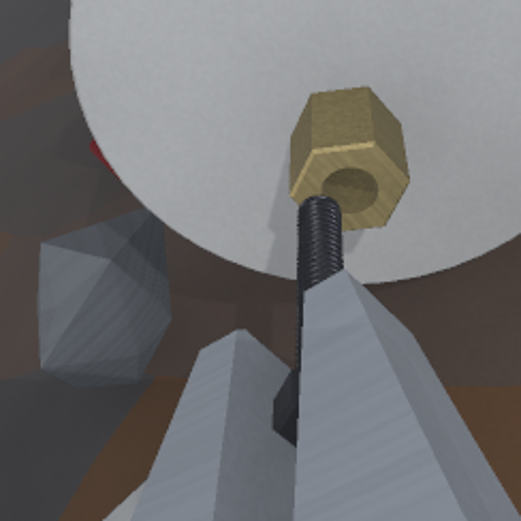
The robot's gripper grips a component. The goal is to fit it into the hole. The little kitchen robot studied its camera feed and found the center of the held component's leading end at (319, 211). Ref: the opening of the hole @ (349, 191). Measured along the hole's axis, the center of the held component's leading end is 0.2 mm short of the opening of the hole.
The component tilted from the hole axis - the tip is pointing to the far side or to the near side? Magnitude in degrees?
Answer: 0 degrees
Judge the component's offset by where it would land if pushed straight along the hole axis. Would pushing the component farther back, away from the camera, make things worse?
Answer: Yes
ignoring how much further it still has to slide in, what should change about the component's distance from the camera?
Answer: make it closer
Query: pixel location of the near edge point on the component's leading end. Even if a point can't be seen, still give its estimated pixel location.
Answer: (318, 194)
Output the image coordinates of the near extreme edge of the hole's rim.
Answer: (349, 167)
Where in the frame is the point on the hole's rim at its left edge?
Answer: (321, 192)
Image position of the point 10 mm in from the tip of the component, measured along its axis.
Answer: (320, 268)
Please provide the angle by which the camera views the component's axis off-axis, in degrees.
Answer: 37
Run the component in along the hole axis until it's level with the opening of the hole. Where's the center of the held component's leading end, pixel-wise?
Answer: (319, 210)
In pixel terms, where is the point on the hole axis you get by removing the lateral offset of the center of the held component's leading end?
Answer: (349, 191)
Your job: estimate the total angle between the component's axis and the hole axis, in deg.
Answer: 0
